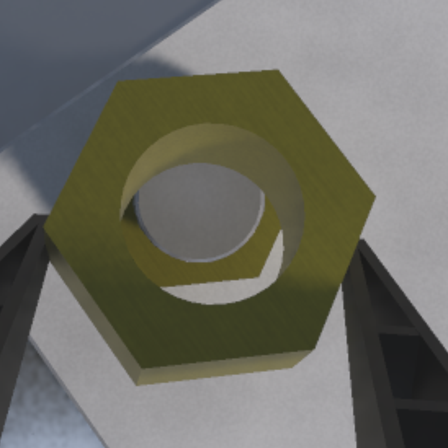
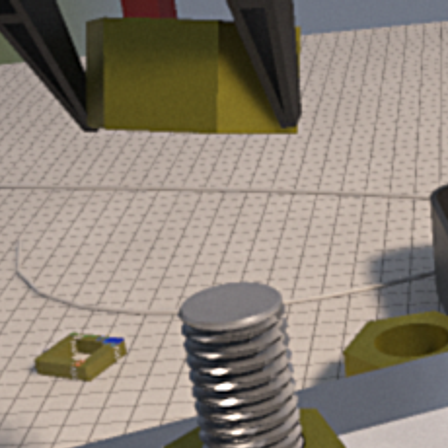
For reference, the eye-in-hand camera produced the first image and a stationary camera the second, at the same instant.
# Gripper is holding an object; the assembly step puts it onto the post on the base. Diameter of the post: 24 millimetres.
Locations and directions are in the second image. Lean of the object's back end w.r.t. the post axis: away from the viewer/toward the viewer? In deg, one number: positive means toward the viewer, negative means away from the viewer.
-14
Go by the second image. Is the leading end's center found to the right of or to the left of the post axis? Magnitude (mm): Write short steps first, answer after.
Leading end at [190, 130], post at [230, 301]
Gap along the axis ≈ 39.7 mm
Pushed straight on, it lands at [220, 310]
Its miss has a component of 11.5 px to the left
Scale that way ≈ 4.6 px/mm
Offset = 11.5 / 4.6 = 2.5 mm
=> 2.5 mm left
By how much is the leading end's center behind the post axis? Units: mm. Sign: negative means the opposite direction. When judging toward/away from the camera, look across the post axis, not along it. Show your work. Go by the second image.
Leading end at [190, 130], post at [230, 301]
Gap along the axis ≈ 39.7 mm
Pushed straight on, it lands at [220, 310]
Its miss has a component of 7.7 px toward the viewer
Scale that way ≈ 1.79 px/mm
Offset = 7.7 / 1.79 = 4.3 mm
=> -4.3
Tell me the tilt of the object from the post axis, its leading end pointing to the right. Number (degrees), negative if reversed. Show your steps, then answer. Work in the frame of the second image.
Leading end at [190, 130]
20 mm back along its center line: [191, 26]
If it were straight, that would be at [174, 29]
The difference has a component of 17.4 px to the right
At about 5.11 px/mm, that's 17.4 / 5.11 = 3.4 mm
Its back end leans asin(3.4 / 20) = 10° that way, so its leading end points to the left
=> -10
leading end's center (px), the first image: [200, 243]
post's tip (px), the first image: [200, 197]
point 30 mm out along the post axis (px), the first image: [203, 206]
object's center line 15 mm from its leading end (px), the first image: [209, 220]
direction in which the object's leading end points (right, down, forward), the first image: [-0.15, 0.37, 0.92]
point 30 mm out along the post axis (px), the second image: [209, 168]
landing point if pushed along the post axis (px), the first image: [196, 225]
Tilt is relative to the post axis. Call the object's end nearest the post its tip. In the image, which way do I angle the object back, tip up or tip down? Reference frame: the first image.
Tip up
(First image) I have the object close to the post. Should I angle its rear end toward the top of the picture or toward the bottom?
Bottom
